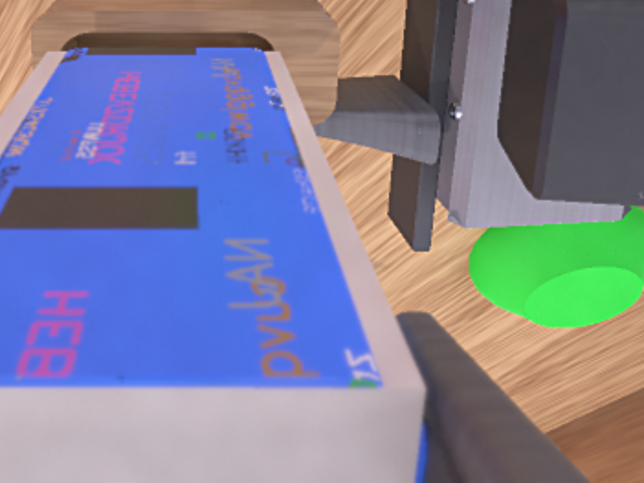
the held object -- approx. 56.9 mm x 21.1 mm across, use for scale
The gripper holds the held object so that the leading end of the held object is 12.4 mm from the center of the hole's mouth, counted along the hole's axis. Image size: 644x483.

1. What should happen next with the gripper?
It's lined up and straight, so slide it straight in.

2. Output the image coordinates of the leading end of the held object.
(165, 89)

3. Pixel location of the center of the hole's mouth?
(167, 72)

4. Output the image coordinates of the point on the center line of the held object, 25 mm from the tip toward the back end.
(161, 130)

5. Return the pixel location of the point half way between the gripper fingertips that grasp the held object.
(136, 348)

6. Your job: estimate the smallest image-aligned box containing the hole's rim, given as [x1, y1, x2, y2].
[57, 32, 277, 111]

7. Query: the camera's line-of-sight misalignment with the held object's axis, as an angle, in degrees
20

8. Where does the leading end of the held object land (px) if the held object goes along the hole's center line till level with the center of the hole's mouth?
(167, 72)
